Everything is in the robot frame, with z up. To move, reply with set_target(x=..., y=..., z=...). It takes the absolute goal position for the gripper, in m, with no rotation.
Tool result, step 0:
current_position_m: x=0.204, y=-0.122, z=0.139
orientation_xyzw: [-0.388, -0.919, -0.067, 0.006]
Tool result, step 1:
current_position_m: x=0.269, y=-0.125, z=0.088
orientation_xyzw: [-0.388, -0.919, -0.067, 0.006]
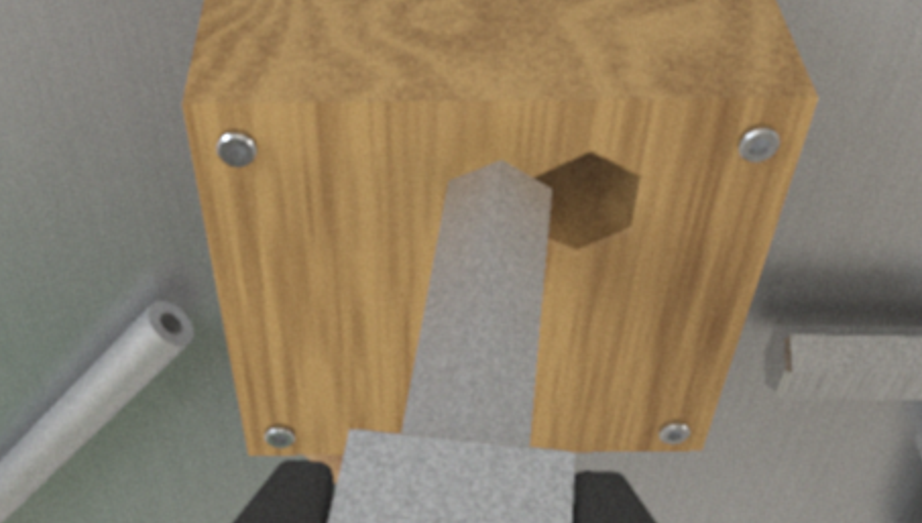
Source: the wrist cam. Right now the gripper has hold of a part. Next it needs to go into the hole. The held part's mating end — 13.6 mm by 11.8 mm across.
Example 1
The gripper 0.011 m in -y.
set_target(x=0.269, y=-0.136, z=0.088)
